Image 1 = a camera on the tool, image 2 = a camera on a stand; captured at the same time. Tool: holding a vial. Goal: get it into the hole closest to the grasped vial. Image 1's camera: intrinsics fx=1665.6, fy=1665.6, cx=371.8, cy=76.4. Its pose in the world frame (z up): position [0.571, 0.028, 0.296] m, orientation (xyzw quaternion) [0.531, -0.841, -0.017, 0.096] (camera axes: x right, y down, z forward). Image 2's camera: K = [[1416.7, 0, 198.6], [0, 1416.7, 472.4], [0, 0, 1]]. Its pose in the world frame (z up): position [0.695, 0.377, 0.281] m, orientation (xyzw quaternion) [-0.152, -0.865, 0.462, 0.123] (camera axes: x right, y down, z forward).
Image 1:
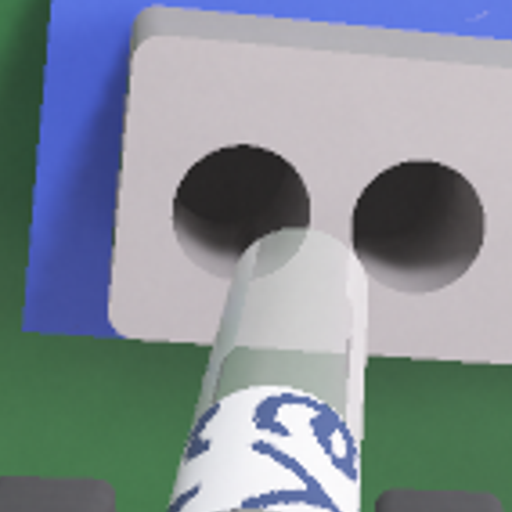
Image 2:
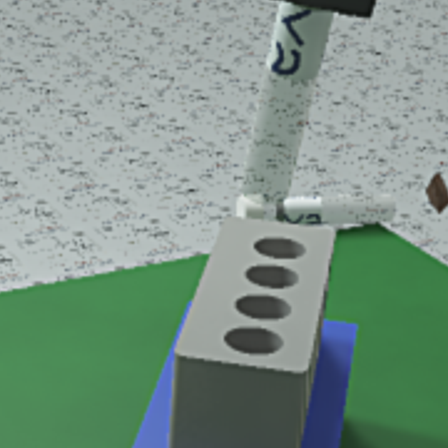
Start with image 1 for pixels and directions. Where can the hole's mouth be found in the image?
(241, 213)

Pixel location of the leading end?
(299, 290)

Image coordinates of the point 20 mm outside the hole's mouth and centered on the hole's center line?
(253, 248)

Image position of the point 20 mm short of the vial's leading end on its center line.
(287, 369)

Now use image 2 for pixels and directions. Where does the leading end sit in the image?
(263, 193)

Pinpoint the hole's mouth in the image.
(253, 340)

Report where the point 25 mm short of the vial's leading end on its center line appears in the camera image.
(281, 115)

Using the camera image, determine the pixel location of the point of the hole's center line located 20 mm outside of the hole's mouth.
(260, 280)

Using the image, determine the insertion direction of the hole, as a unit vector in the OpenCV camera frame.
[-0.07, 0.84, 0.54]

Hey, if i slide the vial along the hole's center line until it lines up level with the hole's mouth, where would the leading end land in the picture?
(248, 335)

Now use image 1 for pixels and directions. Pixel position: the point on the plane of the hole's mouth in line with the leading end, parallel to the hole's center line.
(264, 199)

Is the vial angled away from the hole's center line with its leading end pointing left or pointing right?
right

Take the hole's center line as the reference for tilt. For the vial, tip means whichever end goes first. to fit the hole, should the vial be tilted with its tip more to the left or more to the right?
left

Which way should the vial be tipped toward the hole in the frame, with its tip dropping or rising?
dropping

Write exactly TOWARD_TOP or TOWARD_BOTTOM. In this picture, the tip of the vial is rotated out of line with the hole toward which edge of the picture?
TOWARD_TOP

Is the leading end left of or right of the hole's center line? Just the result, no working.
right

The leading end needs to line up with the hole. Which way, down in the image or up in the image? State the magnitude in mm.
1.7 mm down

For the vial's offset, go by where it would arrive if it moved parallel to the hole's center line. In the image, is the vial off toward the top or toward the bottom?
Top
